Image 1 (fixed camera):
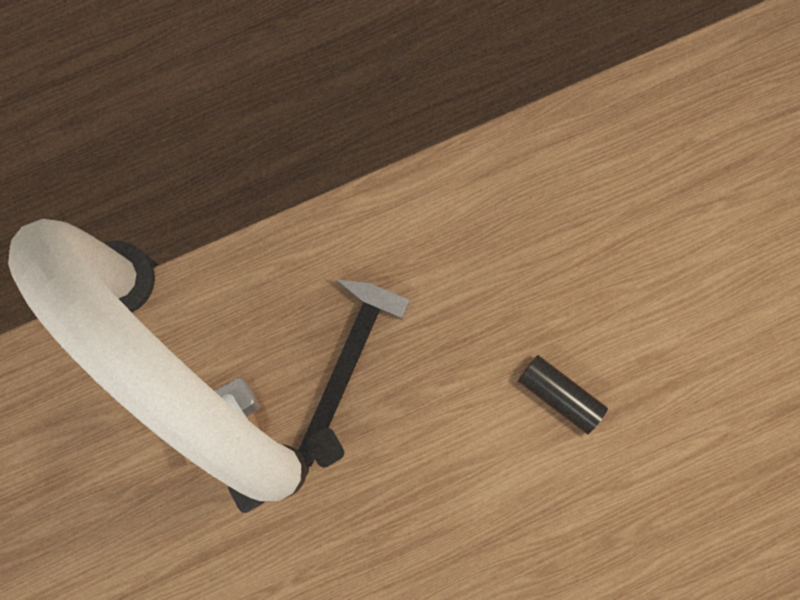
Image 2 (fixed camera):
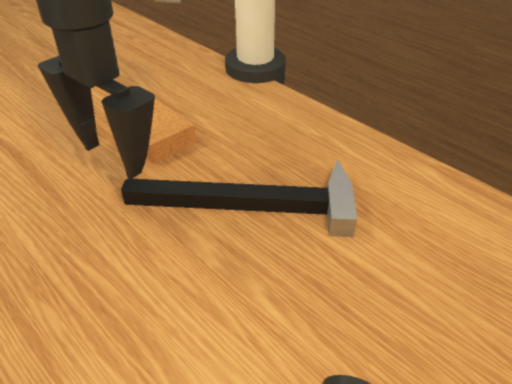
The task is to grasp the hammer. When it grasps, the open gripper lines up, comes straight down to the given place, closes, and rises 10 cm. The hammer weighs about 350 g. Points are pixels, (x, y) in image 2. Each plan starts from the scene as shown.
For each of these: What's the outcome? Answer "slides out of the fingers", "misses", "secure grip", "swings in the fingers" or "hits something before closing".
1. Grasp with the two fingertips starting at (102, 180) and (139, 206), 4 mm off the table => hits something before closing
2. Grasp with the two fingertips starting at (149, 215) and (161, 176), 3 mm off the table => swings in the fingers
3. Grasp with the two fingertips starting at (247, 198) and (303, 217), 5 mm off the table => hits something before closing
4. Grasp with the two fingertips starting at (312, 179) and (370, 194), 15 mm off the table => secure grip
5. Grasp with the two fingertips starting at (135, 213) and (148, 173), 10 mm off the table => swings in the fingers
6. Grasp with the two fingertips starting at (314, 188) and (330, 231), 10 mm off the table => secure grip
